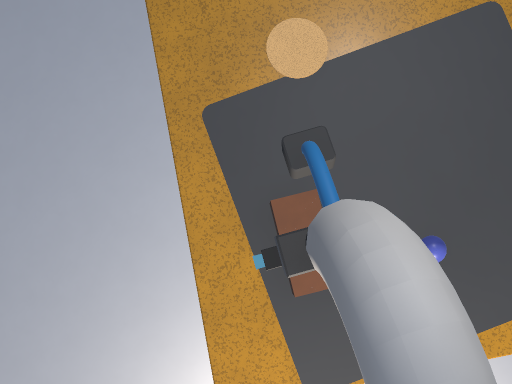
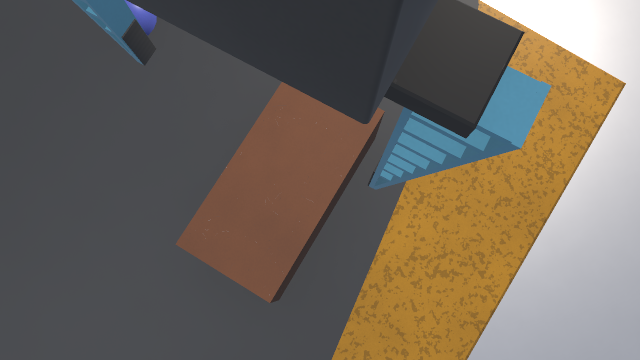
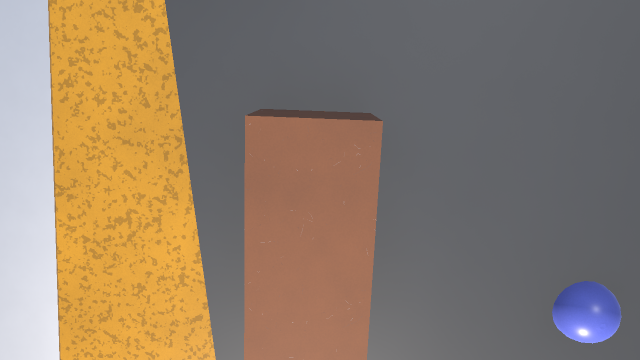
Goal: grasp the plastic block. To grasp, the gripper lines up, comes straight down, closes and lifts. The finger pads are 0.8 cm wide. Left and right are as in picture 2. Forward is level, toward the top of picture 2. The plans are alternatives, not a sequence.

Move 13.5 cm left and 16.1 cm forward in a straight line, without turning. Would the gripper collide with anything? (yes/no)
no

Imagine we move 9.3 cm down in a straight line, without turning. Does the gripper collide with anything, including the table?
No

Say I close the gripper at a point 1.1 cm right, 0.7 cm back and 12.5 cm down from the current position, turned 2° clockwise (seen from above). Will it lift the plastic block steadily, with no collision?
Yes
